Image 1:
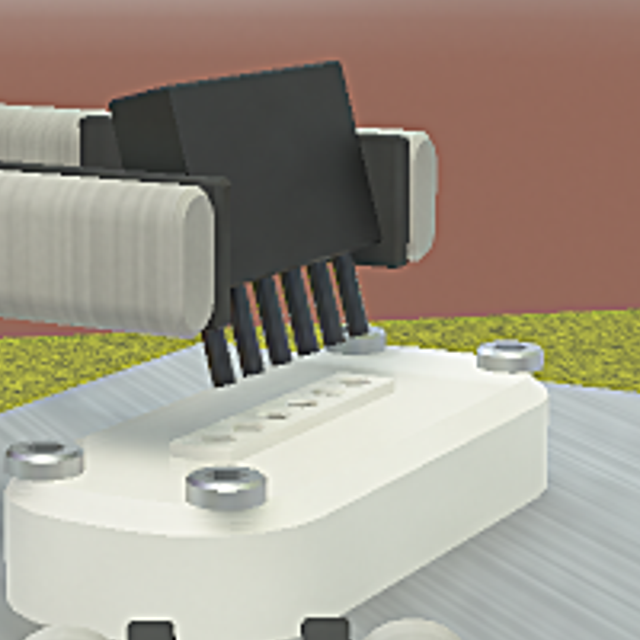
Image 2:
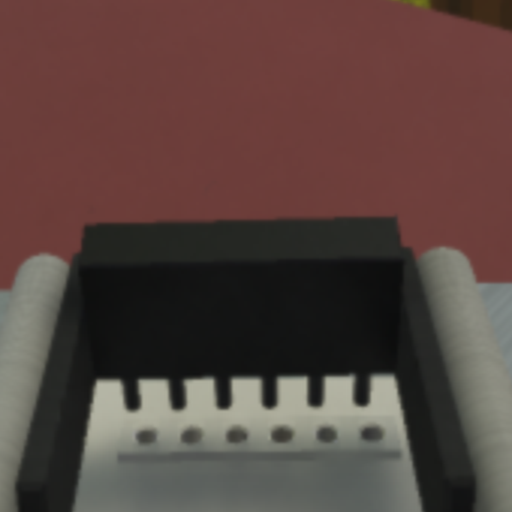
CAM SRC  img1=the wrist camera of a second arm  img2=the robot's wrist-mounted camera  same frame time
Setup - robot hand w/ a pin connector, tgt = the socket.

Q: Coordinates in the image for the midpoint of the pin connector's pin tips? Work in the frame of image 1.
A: (295, 358)
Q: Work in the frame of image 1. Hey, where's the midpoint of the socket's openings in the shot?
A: (288, 408)
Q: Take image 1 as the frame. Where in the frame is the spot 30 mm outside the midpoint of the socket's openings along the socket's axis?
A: (290, 70)
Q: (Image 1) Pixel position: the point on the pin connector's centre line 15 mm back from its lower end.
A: (257, 193)
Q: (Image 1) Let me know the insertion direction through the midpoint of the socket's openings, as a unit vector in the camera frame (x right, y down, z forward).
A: [0.00, 0.99, 0.13]
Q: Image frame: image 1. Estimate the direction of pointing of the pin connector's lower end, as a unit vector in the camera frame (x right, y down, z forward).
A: [0.23, 0.97, -0.02]
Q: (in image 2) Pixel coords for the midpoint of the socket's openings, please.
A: (258, 433)
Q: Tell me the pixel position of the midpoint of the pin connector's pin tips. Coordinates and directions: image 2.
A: (246, 402)
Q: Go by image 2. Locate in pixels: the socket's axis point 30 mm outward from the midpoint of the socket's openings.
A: (253, 195)
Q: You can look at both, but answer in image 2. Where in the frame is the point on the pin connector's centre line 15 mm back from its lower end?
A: (243, 311)
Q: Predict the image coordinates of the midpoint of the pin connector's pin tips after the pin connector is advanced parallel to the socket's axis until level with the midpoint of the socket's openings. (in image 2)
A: (247, 433)
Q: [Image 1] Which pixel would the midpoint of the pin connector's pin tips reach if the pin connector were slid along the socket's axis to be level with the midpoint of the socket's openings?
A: (295, 406)
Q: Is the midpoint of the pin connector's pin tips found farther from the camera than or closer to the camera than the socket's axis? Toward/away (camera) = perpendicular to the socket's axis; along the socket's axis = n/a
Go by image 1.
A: Farther
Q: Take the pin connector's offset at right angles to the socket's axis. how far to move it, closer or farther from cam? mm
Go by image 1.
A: closer, 1.1 mm
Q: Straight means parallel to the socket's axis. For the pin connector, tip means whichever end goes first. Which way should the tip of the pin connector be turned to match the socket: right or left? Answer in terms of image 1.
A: Left
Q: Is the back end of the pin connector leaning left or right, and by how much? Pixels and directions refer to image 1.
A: Left, 13°
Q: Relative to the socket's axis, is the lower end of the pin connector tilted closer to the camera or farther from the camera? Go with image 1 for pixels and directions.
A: Closer
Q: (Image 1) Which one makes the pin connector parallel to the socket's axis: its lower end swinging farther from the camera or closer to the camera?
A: Farther
